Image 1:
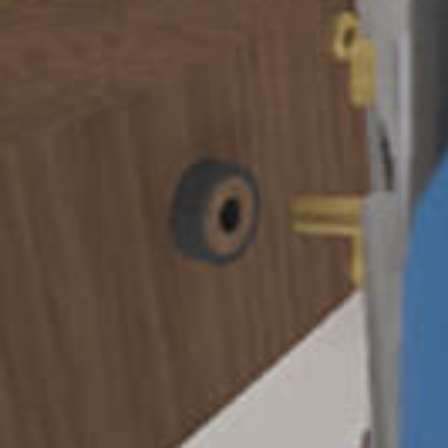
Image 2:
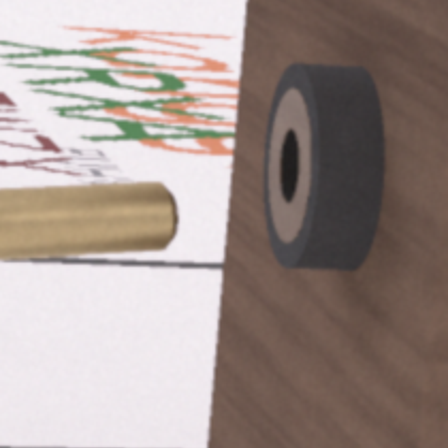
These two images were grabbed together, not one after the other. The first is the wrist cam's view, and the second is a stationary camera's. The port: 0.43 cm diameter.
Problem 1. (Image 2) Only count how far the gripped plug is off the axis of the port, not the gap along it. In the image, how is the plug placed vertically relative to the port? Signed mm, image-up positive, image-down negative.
-3.1 mm
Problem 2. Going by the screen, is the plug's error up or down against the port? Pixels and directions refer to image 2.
The error is down on the screen.
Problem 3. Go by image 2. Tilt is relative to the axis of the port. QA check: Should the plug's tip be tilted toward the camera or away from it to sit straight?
The tip should be tilted 6° toward the camera.
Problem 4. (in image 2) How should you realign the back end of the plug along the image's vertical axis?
Tilt it up
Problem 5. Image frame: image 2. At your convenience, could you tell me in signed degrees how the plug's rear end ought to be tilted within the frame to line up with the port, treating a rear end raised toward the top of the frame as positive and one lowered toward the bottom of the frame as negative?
+5°
